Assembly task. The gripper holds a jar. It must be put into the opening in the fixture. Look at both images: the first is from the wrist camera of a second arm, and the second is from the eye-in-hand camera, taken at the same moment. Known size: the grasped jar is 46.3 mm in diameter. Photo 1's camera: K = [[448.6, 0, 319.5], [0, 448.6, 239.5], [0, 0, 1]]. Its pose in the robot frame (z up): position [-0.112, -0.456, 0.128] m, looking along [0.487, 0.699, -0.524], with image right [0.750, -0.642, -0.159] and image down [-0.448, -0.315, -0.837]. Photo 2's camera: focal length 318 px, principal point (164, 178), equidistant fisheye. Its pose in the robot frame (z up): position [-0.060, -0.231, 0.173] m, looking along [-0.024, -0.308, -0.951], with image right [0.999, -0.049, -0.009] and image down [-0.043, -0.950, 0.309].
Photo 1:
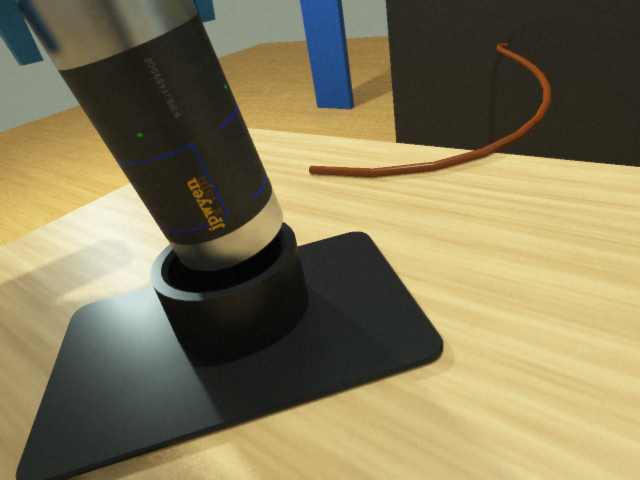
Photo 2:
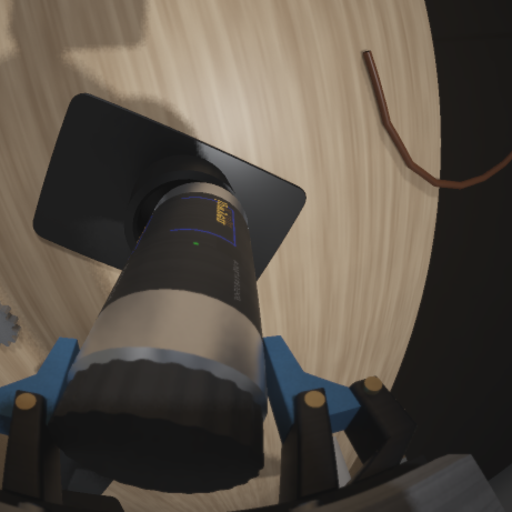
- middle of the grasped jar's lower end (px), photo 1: (232, 235)
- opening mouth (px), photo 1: (223, 252)
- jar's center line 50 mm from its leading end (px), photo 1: (175, 127)
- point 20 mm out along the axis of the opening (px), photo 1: (209, 209)
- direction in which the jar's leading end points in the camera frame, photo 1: [0.29, 0.76, 0.58]
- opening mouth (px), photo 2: (184, 228)
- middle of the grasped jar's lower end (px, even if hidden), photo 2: (199, 226)
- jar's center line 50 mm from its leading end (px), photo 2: (188, 289)
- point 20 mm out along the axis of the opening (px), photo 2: (187, 249)
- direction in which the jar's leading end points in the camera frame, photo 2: [0.17, -0.30, 0.94]
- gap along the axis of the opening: 3.6 mm
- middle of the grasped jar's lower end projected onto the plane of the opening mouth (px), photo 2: (198, 223)
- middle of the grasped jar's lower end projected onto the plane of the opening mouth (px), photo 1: (235, 242)
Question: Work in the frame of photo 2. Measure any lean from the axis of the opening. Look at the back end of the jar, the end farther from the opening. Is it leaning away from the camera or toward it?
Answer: Toward it
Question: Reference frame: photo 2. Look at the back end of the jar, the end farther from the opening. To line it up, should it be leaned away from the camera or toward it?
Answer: Away
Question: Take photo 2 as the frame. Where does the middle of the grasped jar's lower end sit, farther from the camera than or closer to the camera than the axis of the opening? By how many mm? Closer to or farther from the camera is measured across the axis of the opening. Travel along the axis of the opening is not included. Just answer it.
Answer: closer, 1.7 mm
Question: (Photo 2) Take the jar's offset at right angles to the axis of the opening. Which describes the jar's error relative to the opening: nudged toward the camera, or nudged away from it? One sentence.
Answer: It's nudged toward the camera.
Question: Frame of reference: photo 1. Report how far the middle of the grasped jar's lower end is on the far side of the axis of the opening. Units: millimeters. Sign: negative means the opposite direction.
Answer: 5.0
